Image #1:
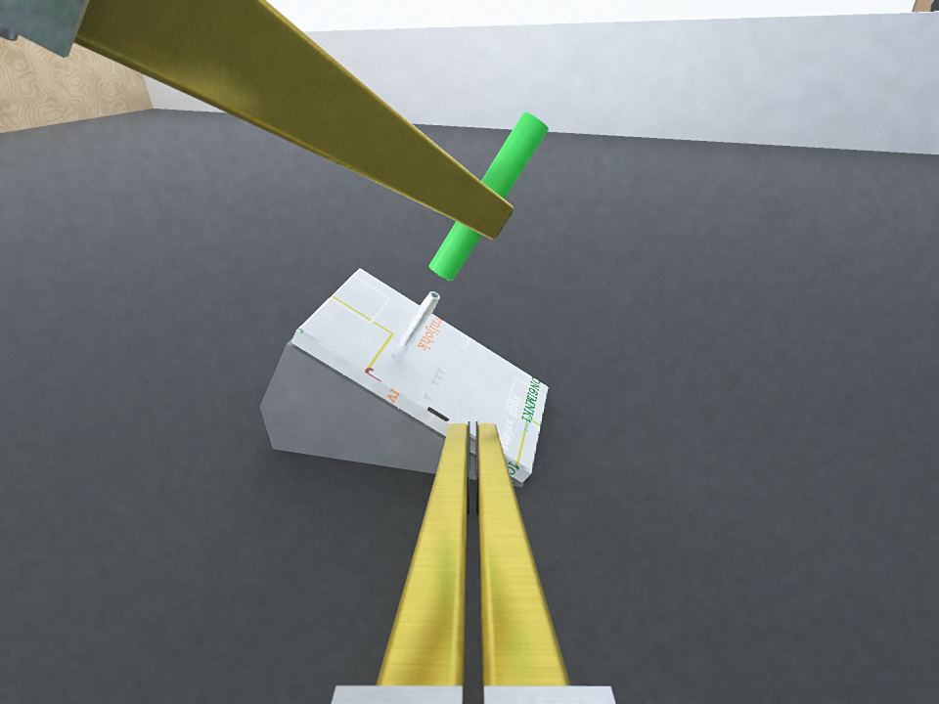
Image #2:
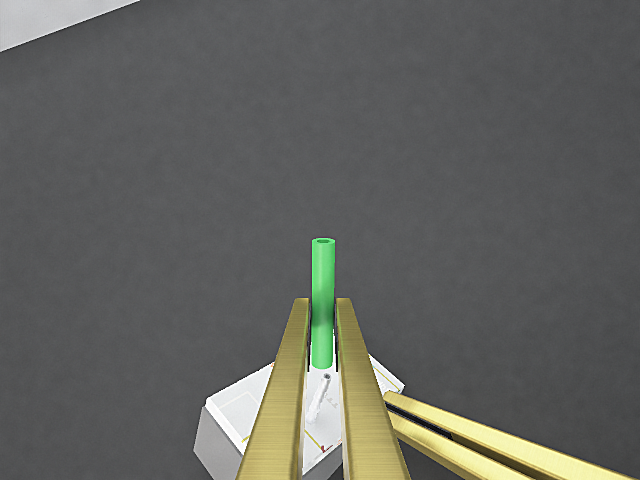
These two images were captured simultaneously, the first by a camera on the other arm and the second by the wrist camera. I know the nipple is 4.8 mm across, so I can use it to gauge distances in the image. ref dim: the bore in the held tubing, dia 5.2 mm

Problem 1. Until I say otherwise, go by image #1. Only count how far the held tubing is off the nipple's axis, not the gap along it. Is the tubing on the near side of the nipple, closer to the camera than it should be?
No
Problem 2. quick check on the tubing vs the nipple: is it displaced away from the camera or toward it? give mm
away from the camera, 3.5 mm
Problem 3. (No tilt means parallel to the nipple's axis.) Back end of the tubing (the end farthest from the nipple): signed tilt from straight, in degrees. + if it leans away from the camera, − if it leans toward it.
20°
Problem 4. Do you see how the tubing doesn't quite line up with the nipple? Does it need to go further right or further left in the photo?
It needs to go further right.
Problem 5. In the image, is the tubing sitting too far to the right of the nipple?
No
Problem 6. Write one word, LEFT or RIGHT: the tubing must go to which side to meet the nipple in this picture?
RIGHT
